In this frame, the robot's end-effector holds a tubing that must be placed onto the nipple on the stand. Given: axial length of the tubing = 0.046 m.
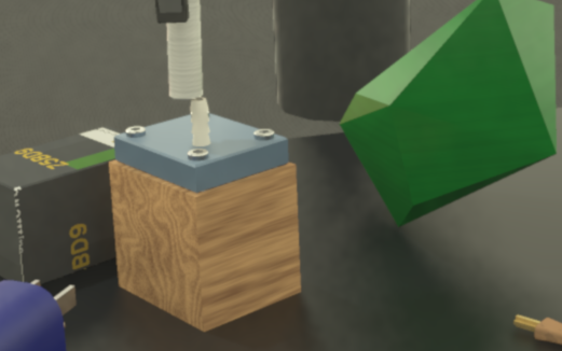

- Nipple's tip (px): [198, 99]
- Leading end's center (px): [186, 95]
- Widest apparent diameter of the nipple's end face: 15 px
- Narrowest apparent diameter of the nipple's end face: 4 px
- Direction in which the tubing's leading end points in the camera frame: [0.02, 0.97, 0.22]
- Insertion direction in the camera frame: [0.05, 0.96, 0.26]
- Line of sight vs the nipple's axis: 74°
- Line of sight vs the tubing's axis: 76°
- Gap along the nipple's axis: 1.3 mm
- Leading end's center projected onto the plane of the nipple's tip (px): [186, 99]
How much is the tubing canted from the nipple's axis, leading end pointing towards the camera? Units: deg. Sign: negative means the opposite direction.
2
